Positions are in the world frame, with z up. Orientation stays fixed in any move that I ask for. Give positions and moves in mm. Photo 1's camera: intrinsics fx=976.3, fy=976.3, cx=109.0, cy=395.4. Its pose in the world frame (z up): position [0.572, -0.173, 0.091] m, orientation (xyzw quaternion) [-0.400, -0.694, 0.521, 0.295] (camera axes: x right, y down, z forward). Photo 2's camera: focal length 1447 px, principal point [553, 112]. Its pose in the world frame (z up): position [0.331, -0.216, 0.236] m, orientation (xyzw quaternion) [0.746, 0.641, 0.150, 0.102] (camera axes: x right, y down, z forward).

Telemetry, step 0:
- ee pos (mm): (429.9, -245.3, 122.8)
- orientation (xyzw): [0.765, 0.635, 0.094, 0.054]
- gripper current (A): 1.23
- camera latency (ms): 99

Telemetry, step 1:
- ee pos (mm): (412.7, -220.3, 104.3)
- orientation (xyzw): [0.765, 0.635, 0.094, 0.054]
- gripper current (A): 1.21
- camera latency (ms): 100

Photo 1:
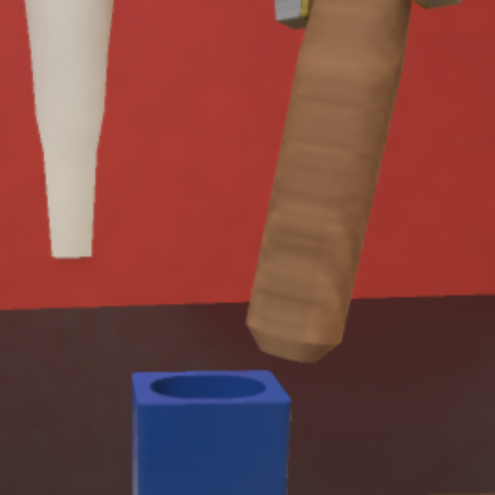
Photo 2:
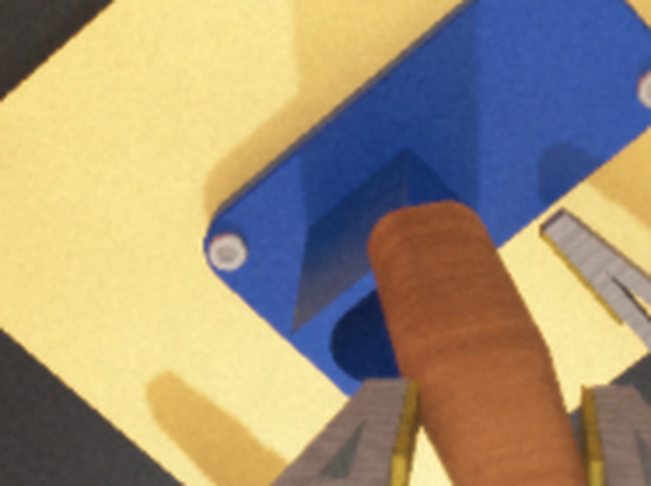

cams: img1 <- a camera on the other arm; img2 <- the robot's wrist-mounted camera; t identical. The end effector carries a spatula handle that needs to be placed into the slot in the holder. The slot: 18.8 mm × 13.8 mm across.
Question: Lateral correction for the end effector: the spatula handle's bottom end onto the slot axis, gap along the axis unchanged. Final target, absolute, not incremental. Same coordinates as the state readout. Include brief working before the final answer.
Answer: Now at (412.7, -220.3, 104.3)
Move by (16.0, -7.6, 0.0)
x: 412.7 + 16.0 = 428.7
y: -220.3 - 7.6 = -227.9
z: 104.3 + 0.0 = 104.3
Answer: (428.7, -227.9, 104.3)

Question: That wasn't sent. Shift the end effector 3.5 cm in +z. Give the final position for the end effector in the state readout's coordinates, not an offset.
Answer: (412.7, -220.3, 139.3)

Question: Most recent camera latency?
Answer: 100 ms
